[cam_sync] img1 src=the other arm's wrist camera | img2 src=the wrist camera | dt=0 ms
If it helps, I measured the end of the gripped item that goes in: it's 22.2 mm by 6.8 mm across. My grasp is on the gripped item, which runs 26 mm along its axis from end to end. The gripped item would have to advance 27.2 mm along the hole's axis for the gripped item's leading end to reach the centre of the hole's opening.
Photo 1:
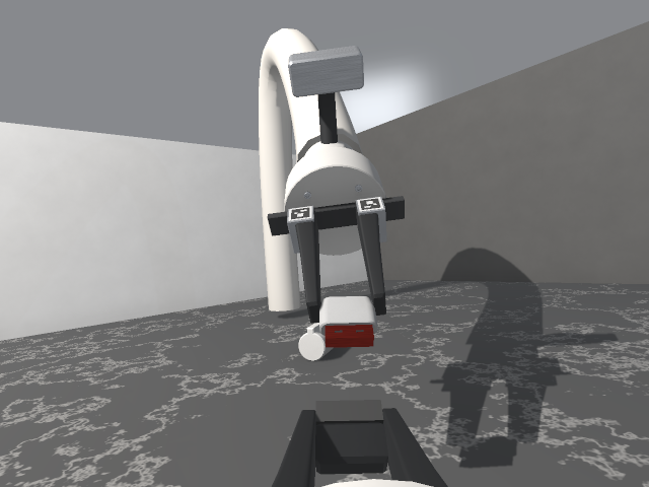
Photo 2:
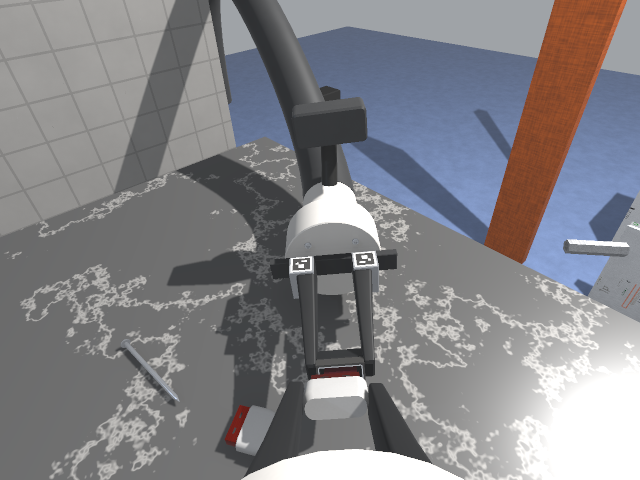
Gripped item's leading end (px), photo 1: (349, 342)
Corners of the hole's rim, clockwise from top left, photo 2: (318, 368), (361, 365), (362, 379), (320, 382)
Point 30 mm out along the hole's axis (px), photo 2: (341, 400)
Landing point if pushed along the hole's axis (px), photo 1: (353, 395)
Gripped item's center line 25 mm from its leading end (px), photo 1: (346, 304)

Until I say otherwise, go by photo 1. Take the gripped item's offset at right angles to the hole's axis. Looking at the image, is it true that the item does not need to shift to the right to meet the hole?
Yes

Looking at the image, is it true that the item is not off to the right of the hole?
No

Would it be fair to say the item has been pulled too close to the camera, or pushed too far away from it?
pulled

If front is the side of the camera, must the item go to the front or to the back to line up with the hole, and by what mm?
To the back, 8.3 mm.

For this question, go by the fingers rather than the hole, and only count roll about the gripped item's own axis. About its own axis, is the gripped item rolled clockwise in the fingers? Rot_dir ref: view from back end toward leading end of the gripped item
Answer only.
No
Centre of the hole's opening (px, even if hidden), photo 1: (348, 408)
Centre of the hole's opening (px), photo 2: (340, 373)
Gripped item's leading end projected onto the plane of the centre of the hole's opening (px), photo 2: (335, 358)
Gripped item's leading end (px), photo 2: (335, 380)
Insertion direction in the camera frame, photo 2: [0.04, -0.06, 1.00]
